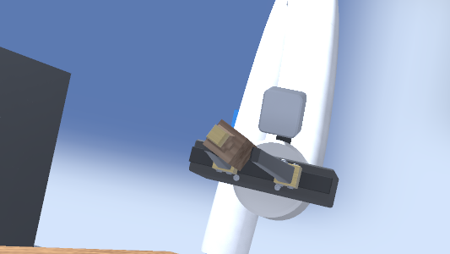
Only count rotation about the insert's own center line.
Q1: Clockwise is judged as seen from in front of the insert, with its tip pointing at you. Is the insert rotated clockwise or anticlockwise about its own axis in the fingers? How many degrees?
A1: 24 degrees clockwise

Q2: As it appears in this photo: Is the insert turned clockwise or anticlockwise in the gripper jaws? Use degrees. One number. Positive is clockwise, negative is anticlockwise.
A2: +24
